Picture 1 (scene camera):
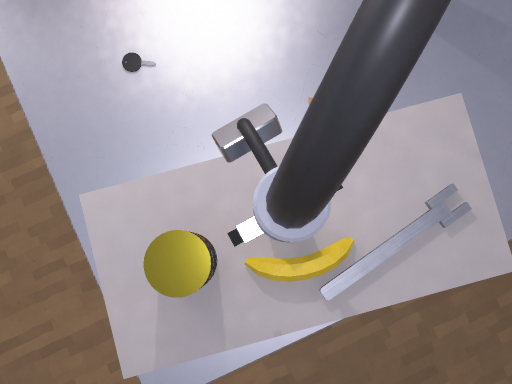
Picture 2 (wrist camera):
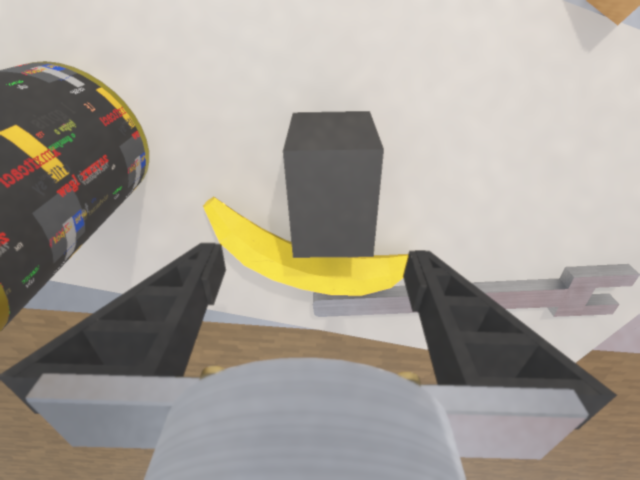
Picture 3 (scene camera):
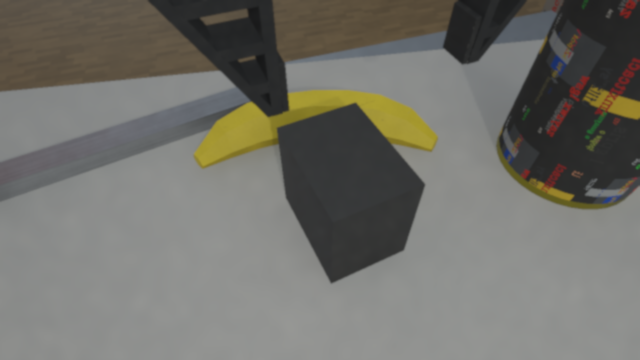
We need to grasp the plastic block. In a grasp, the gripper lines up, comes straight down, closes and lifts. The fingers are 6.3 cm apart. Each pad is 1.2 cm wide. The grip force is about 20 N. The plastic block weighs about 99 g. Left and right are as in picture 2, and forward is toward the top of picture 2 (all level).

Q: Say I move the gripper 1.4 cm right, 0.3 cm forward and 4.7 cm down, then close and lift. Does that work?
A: Yes

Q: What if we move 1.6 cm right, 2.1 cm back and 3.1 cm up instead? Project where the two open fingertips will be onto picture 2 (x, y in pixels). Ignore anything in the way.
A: (263, 374) and (464, 380)

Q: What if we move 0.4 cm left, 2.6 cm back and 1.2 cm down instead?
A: (233, 285) and (381, 290)

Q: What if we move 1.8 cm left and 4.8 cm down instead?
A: (210, 190) and (346, 195)

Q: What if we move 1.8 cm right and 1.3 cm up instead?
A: (272, 284) and (471, 290)
